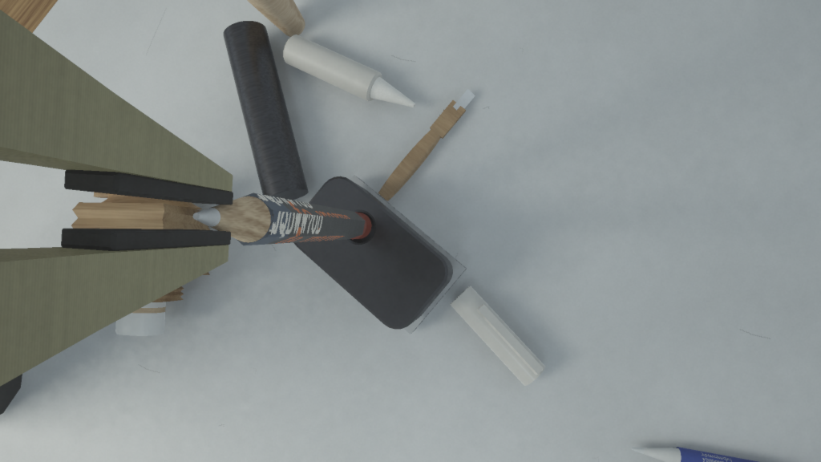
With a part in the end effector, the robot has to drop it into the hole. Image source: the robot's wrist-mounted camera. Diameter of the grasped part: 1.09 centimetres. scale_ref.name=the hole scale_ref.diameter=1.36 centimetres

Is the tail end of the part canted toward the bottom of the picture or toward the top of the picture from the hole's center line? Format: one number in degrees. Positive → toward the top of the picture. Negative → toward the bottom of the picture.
-4

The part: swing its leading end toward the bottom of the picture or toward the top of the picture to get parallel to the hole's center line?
Down
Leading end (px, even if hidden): [359, 225]
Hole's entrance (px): [358, 227]
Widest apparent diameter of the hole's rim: 31 px
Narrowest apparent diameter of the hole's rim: 30 px
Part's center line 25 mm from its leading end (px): [345, 225]
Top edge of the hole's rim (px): [359, 211]
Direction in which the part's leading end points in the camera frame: [0.10, 0.00, 0.99]
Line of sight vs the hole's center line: 15 degrees

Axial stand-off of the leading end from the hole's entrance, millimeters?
Unclear from nearly end-on: probably 0 to 14 mm. A look from the side would settle it.
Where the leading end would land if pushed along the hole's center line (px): [363, 227]
